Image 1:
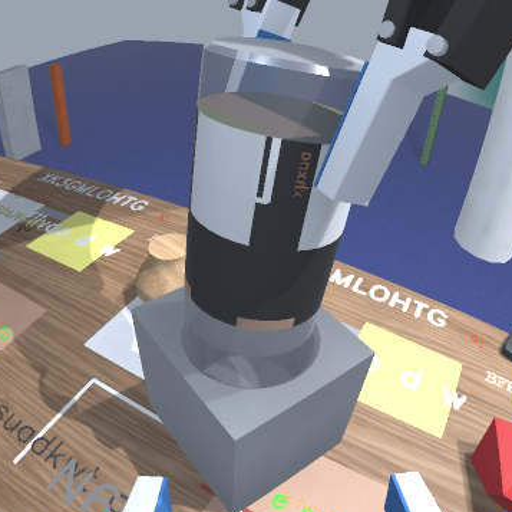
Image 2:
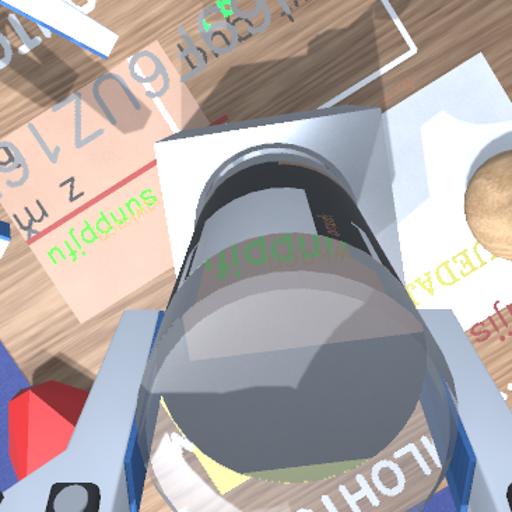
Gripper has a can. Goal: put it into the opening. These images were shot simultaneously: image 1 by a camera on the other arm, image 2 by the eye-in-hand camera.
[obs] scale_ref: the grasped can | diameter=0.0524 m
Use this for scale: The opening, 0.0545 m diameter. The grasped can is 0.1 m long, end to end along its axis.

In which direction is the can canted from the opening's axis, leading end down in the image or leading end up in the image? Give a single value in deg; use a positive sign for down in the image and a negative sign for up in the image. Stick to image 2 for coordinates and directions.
-5
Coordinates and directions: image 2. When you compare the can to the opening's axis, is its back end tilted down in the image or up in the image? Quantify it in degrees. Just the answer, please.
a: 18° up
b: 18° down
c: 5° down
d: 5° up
c
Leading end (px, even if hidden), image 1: [249, 312]
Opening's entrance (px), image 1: [251, 333]
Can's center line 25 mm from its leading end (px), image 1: [258, 260]
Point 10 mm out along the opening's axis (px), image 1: [252, 315]
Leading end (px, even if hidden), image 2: [278, 229]
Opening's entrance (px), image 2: [277, 225]
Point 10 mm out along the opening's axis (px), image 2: [278, 231]
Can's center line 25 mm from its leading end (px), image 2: [281, 257]
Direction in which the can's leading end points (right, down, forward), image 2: [0.01, -0.16, 0.99]
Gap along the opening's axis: 12.5 mm
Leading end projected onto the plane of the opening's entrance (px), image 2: [277, 220]
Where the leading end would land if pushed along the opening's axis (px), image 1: [247, 334]
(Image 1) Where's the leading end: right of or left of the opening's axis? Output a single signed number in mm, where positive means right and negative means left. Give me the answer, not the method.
-1.3
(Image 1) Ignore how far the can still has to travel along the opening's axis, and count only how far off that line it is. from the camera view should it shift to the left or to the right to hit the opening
to the right
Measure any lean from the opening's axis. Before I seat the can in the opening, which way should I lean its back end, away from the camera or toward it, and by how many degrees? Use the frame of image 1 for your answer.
Toward the camera, by 2 degrees.
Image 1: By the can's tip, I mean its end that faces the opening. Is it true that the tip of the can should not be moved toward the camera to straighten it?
Yes
